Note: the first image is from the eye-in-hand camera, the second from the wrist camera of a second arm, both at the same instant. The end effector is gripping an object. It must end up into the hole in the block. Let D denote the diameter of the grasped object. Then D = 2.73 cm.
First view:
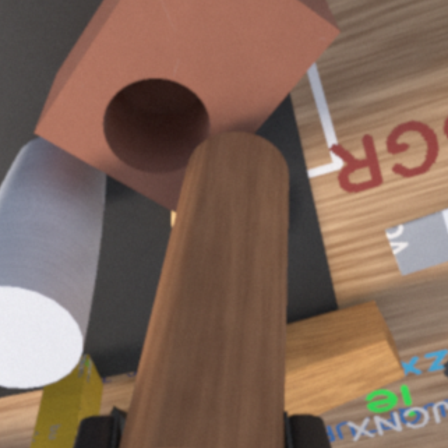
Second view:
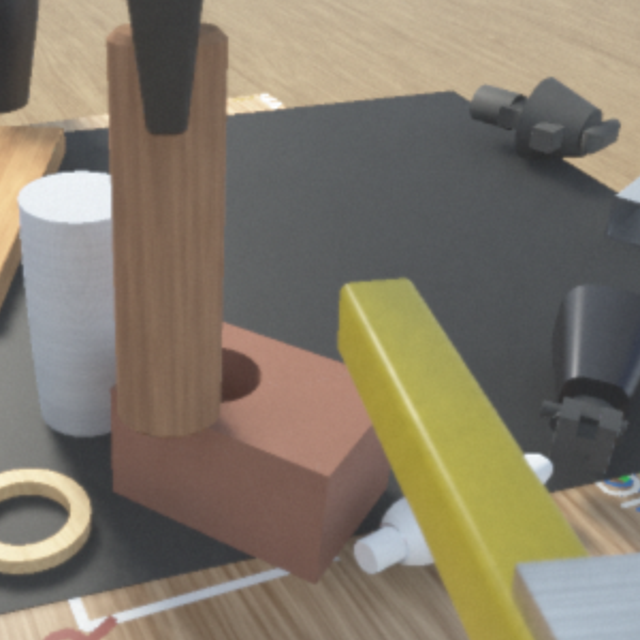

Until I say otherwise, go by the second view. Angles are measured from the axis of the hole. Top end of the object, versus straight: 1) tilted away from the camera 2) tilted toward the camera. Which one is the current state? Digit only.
1
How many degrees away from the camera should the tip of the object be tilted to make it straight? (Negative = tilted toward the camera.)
7°
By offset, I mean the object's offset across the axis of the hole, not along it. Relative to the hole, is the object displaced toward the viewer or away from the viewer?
Toward the viewer
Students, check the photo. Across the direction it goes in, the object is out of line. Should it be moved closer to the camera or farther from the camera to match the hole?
Farther
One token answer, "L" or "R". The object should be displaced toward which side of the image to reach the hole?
R
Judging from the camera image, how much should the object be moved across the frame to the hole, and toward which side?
11.4 mm toward the right
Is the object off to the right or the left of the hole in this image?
The left
